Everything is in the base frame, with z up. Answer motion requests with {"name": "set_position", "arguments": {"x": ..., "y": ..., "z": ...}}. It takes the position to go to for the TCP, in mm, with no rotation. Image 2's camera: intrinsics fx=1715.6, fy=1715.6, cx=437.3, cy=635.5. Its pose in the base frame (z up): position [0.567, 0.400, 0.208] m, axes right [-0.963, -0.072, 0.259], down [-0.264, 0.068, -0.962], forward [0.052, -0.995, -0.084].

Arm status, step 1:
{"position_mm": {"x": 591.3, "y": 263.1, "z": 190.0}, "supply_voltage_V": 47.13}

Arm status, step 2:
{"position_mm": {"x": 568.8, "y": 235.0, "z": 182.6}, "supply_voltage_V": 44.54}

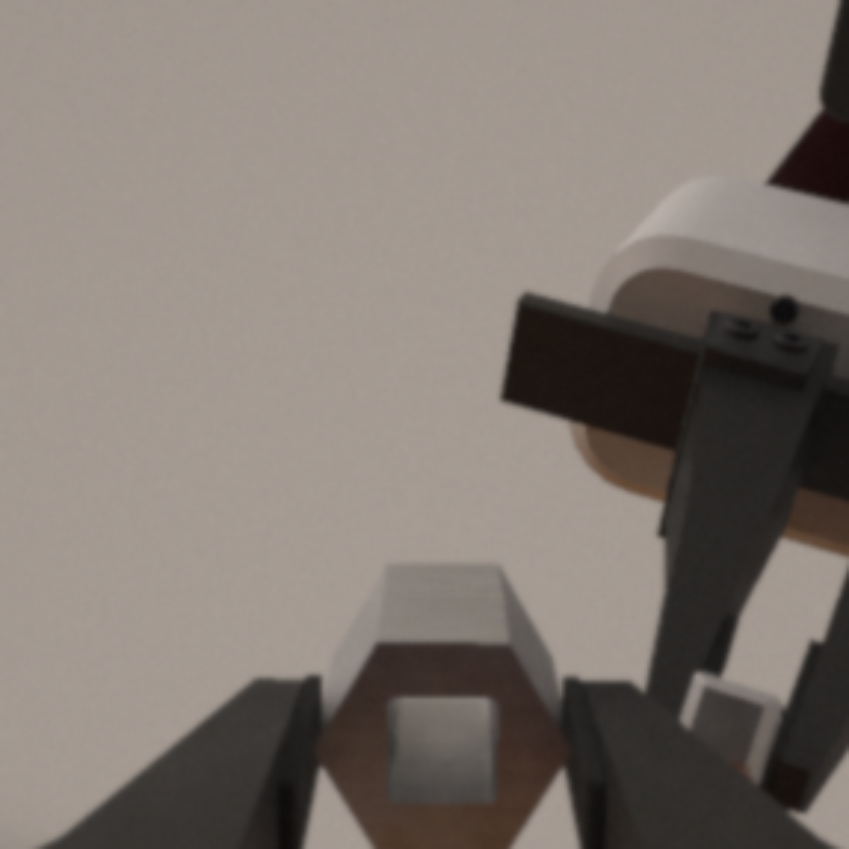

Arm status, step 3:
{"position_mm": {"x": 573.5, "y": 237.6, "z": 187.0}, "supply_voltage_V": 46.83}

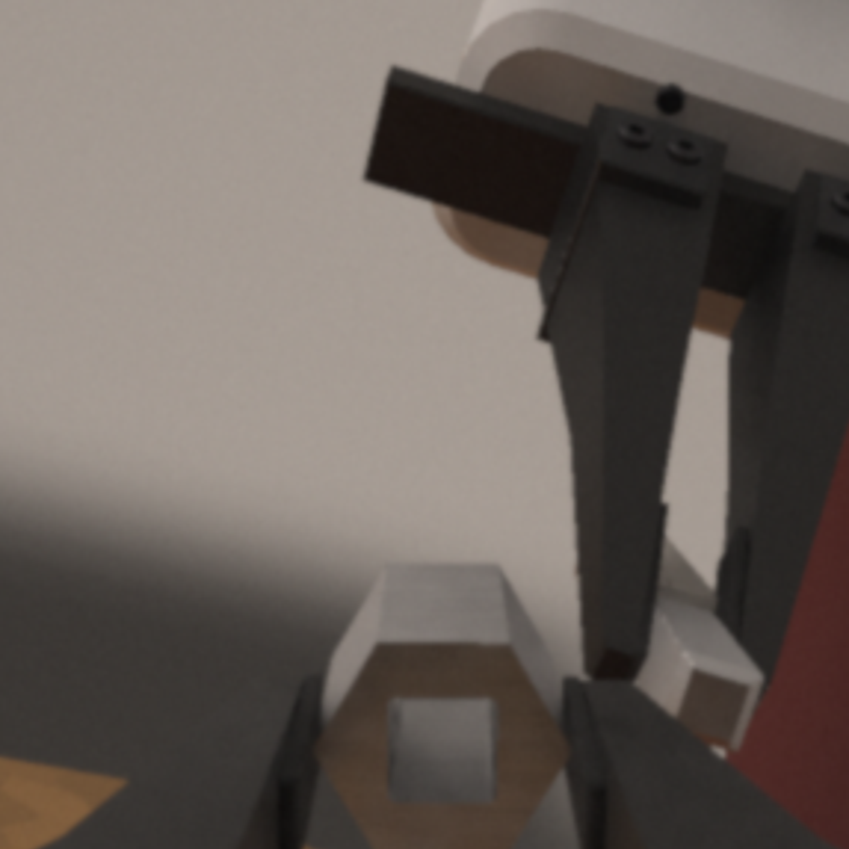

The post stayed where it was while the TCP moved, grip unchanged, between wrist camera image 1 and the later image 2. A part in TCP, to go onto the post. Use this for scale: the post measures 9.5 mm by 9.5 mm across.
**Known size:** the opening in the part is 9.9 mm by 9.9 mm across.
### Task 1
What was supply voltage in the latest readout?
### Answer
46.83 V

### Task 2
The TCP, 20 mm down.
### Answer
{"name": "set_position", "arguments": {"x": 573.5, "y": 237.6, "z": 167.0}}

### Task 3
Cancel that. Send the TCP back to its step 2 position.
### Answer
{"name": "set_position", "arguments": {"x": 568.8, "y": 235.0, "z": 182.6}}
